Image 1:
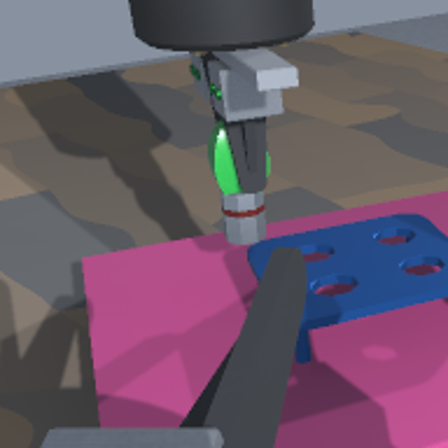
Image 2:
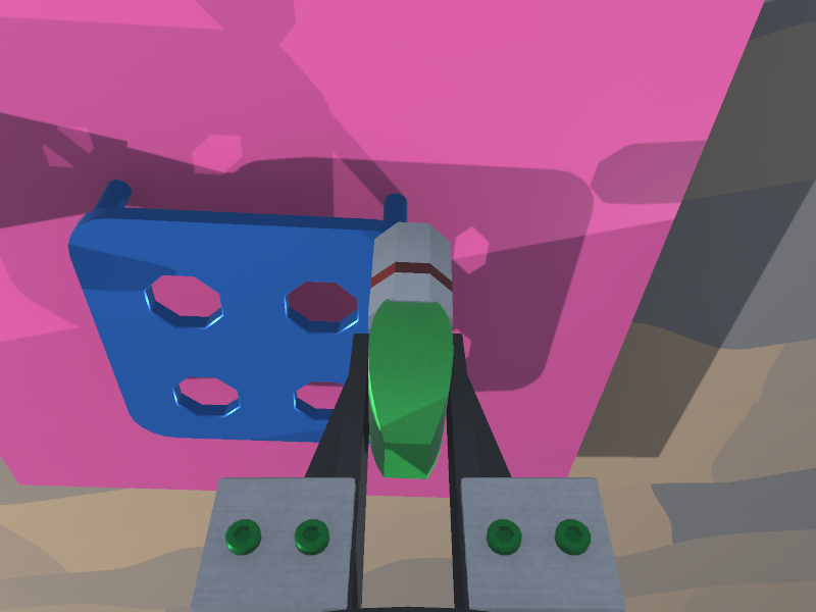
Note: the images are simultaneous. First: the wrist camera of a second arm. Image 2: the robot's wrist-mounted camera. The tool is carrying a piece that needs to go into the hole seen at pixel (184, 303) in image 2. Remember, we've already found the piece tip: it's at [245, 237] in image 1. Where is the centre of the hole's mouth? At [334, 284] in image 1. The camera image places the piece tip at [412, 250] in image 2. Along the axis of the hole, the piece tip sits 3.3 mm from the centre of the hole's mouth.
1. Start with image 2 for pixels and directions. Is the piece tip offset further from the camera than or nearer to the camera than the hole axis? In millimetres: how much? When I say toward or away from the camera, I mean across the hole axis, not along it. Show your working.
Image 2: tip at [412, 250], hole at [184, 303]
Image 1: tip at [245, 237], hole at [334, 284]
Let g be the gap along the axis, d the offset away from image 2's camera, and s the offset to the right in image 2
s ≈ 41.3 mm
In image 2 it looks -21.7 mm out along the axis: 0.73 g + 0.67 d - 0.13 s = -21.7
In image 1 it looks -29.9 mm across the axis (right is positive): 1.0 d - 0.04 s = -29.9
Solving: g = 3.6 mm, d = -28.2 mm
=> nearer, 28.2 mm

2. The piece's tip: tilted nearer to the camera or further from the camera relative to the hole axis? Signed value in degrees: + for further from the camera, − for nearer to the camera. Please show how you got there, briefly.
Tip at [412, 250]
30 mm back along its center line: [408, 379]
If it were straight, that would be at [412, 374]
The difference has a component of 5.7 px further from the camera
At about 4.33 px/mm, that's 5.7 / 4.33 = 1.3 mm
Its tail end leans asin(1.3 / 30) = 2° that way, so its tip points nearer to the camera
=> -2

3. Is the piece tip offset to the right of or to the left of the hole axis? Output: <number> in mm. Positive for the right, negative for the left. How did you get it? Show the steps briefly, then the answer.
Tip at [412, 250], hole at [184, 303]
Gap along the axis ≈ 3.3 mm
Pushed straight in, it lands at [411, 238]
Its miss has a component of 212.1 px to the right
Scale that way ≈ 5.14 px/mm
Offset = 212.1 / 5.14 = 41.3 mm
=> 41.3

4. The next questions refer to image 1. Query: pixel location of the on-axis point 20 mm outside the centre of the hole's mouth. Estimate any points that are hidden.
[328, 230]

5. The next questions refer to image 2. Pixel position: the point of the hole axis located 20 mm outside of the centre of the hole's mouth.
[159, 378]

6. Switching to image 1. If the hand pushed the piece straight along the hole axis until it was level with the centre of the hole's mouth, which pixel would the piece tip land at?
[247, 245]

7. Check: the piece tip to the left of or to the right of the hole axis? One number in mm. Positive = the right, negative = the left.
-27.8

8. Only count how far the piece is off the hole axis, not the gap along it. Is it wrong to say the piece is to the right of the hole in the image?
Yes
